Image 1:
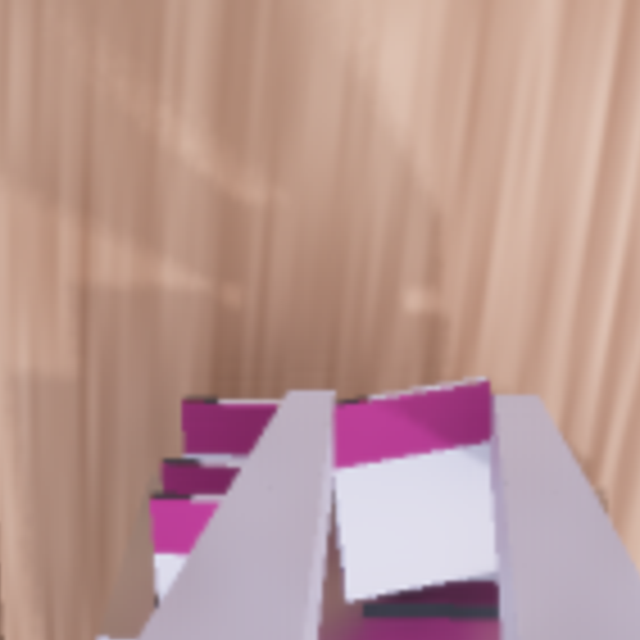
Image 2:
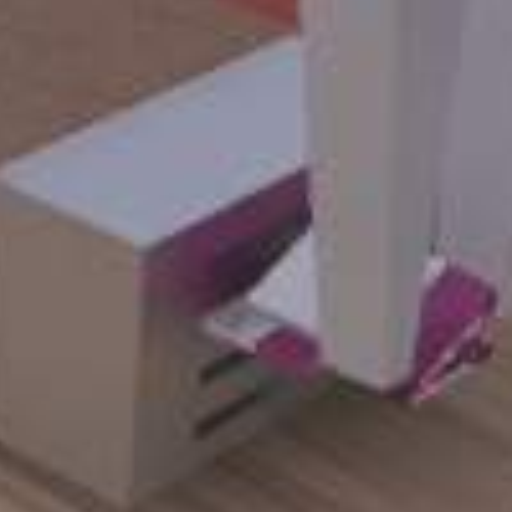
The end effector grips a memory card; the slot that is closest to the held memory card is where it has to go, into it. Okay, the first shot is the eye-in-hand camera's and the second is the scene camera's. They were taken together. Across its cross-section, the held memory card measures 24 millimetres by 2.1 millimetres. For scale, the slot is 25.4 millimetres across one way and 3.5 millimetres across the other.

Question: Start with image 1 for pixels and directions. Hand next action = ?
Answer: Tilt the memory card's tail end 5° right and 4° toward the camera, pivoting on its leading end. Twist it 16° clockwise, as seen from its tail end. Move the memory card 3.8 mm right and 2.6 mm toward the camera. Then push it straight in.

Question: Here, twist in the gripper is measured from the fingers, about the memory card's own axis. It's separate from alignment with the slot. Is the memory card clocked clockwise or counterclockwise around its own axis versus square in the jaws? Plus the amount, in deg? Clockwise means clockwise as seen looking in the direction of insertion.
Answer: Counterclockwise, 16°
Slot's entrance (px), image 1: (445, 611)
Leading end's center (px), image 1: (422, 583)
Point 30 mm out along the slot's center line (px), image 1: (453, 441)
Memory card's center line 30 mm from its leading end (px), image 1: (409, 404)
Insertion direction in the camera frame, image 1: [-0.03, 0.90, 0.43]
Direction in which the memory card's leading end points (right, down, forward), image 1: [0.06, 0.93, 0.36]
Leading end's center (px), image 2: (286, 257)
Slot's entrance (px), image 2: (257, 243)
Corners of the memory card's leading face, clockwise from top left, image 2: (327, 209), (327, 218), (244, 307), (243, 298)
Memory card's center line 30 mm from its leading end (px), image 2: (450, 333)
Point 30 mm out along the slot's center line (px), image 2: (414, 313)
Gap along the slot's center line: 3.2 mm
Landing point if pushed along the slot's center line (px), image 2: (270, 250)
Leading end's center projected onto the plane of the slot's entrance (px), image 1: (421, 600)

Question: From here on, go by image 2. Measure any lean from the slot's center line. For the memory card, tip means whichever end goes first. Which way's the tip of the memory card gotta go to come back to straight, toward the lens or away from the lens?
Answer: Away

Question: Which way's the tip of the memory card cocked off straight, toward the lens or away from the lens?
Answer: Toward
